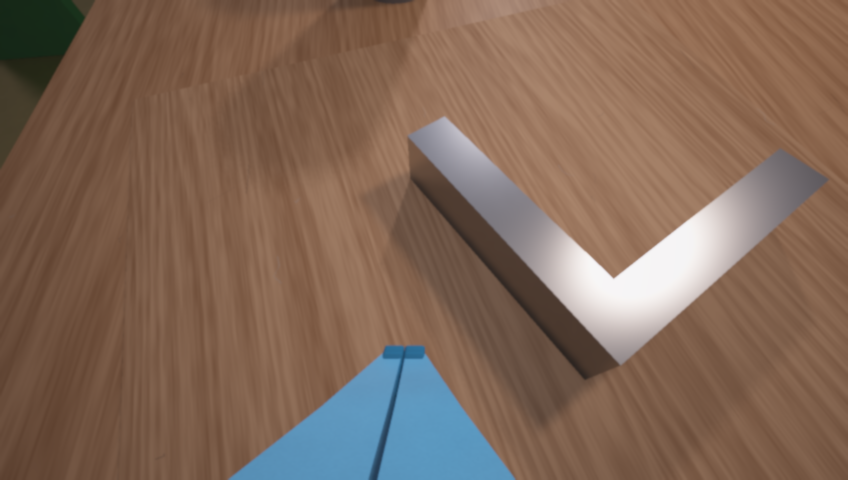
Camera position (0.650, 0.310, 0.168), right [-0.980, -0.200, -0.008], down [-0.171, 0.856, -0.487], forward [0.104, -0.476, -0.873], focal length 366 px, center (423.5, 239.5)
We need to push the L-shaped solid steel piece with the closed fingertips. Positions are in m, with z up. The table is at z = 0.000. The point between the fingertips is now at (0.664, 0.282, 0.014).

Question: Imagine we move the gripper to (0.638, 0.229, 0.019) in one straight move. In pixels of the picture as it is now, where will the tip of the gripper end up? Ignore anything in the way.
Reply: (487, 251)

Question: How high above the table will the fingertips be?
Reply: 0.019 m

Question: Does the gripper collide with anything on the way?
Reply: Yes

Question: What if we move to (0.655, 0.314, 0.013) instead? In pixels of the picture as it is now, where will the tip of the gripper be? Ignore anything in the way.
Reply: (409, 453)

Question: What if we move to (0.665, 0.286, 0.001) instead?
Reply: (402, 373)

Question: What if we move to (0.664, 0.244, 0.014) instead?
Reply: (423, 276)

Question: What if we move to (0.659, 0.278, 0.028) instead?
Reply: (419, 342)

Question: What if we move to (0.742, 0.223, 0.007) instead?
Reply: (286, 217)
